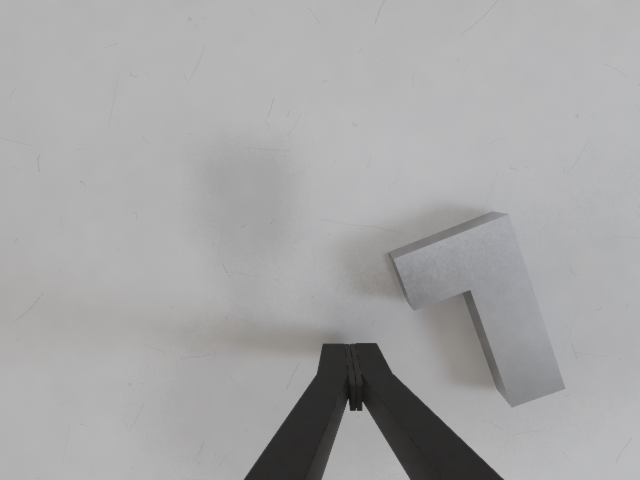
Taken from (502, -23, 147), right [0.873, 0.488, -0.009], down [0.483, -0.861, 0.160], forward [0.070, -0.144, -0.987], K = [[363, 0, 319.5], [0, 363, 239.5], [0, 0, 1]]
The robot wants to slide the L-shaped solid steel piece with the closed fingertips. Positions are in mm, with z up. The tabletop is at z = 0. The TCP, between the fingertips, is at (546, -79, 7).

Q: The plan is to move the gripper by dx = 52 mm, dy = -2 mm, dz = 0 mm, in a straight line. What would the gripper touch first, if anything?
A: Nothing

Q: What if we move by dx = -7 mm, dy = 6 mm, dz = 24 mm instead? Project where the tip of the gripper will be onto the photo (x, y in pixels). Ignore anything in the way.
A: (345, 364)

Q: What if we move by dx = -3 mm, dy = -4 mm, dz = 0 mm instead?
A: (339, 359)
